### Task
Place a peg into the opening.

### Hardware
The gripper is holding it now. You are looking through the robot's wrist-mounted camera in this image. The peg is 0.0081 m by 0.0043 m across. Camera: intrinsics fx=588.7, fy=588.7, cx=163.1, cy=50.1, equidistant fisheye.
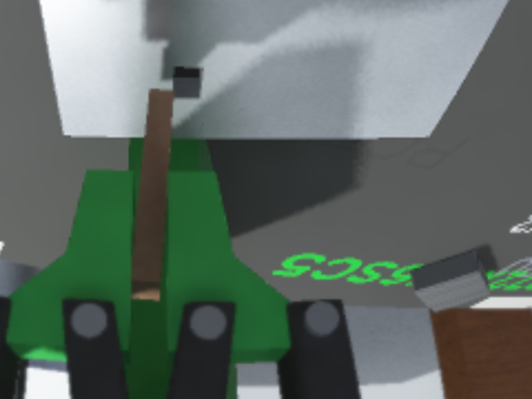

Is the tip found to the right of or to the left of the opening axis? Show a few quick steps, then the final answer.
Tip at [161, 103], opening at [187, 83]
Gap along the axis ≈ 6.0 mm
Pushed straight in, it lands at [161, 77]
Its miss has a component of 25.9 px to the left
Scale that way ≈ 5.4 px/mm
Offset = 25.9 / 5.4 = 4.8 mm
So: left
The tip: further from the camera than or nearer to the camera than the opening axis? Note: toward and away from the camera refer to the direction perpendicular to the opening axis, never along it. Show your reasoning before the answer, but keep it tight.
Tip at [161, 103], opening at [187, 83]
Gap along the axis ≈ 6.0 mm
Pushed straight in, it lands at [161, 77]
Its miss has a component of 6.1 px nearer to the camera
Scale that way ≈ 3.43 px/mm
Offset = 6.1 / 3.43 = 1.8 mm
So: nearer
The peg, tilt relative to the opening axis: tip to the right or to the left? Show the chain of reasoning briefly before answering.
Tip at [161, 103]
30 mm back along its center line: [147, 261]
If it were straight, that would be at [160, 262]
The difference has a component of 12.3 px to the left
At about 6.71 px/mm, that's 12.3 / 6.71 = 1.8 mm
Its rear end leans asin(1.8 / 30) = 3° that way, so its tip points to the right
So: right
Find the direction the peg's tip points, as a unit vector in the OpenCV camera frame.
[0.06, -0.73, 0.68]
